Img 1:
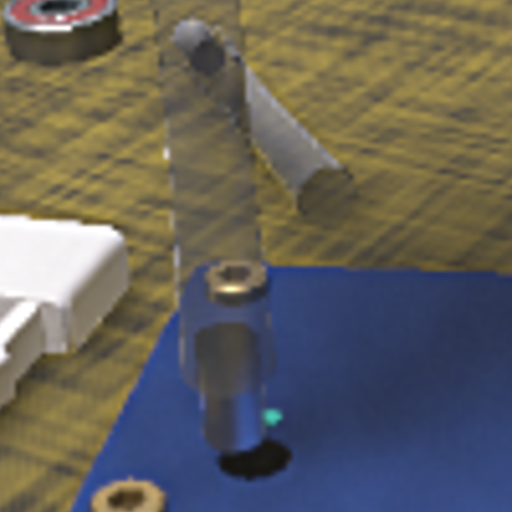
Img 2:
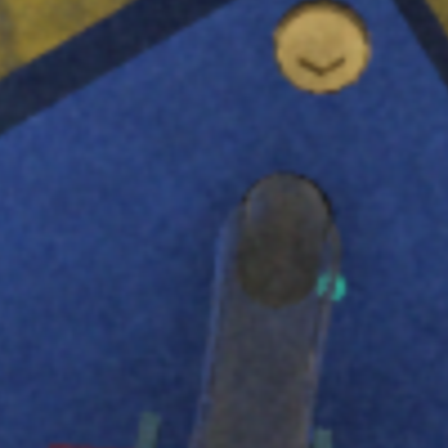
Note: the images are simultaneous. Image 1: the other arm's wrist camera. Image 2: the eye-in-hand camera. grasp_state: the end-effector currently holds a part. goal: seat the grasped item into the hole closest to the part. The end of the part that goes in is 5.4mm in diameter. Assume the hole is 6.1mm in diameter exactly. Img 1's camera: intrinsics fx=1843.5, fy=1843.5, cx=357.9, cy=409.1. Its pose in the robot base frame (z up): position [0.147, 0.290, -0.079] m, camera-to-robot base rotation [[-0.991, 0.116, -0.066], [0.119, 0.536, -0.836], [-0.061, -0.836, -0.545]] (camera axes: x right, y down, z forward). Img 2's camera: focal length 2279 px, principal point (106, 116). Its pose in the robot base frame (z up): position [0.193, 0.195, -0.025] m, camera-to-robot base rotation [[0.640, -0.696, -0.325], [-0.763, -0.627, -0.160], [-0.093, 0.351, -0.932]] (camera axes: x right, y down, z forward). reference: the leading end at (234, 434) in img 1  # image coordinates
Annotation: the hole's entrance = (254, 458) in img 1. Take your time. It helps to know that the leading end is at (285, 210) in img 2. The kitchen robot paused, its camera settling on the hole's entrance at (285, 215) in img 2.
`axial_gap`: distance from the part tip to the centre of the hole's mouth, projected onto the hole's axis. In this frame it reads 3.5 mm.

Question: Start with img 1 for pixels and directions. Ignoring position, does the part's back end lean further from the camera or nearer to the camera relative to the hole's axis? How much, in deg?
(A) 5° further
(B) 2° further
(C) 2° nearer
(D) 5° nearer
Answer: C
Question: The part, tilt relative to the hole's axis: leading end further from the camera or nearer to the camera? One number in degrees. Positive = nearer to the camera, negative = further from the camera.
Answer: -2
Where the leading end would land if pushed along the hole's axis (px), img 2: (286, 190)
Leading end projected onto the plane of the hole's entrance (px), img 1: (238, 468)
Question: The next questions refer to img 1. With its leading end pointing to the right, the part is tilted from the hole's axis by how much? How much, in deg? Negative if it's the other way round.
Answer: -1
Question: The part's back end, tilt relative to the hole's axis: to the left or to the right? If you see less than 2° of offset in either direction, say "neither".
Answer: neither
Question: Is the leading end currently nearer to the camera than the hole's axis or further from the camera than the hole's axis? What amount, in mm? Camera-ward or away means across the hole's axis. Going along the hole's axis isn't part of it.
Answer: 1 mm nearer
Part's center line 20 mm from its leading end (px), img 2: (265, 340)
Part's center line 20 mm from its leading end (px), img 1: (216, 230)
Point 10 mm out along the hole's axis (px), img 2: (282, 276)
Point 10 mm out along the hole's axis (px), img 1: (243, 361)
